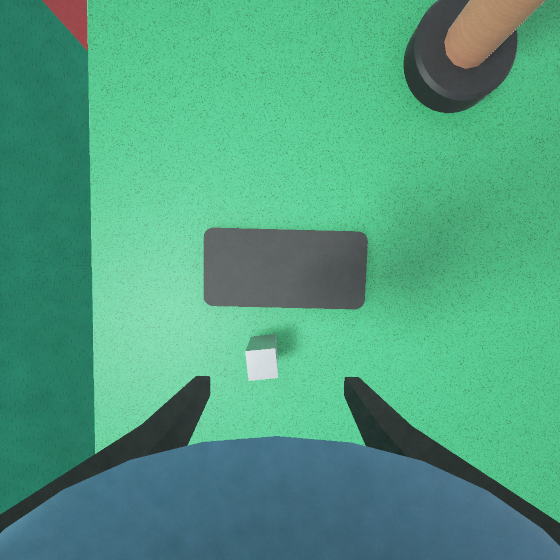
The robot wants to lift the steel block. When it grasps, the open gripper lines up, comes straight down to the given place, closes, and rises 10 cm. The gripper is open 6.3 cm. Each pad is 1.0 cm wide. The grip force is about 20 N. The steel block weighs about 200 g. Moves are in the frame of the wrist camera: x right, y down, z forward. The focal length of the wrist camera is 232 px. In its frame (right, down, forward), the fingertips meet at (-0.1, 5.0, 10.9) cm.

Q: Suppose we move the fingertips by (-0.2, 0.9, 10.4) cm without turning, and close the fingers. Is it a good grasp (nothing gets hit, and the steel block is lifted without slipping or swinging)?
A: Yes.

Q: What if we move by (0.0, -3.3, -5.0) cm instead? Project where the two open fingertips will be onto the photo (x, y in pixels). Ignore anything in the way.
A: (150, 343) and (398, 345)

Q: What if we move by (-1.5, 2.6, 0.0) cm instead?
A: (178, 441) and (312, 441)
